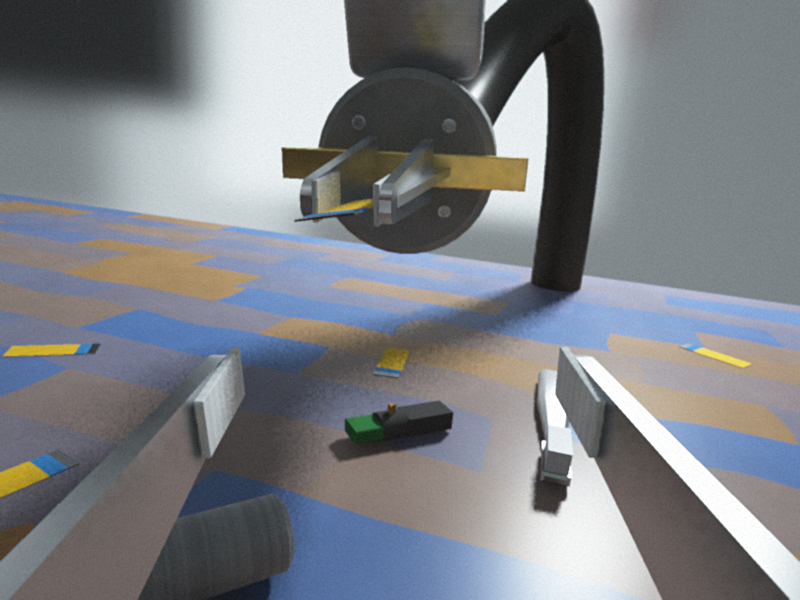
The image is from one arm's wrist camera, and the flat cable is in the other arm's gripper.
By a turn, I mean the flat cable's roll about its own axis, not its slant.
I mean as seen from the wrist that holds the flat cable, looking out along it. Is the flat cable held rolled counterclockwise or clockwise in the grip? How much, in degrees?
10° clockwise

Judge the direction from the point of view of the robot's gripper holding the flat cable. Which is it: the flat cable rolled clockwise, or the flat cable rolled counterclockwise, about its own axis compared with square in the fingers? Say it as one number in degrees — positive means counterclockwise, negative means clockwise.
-10
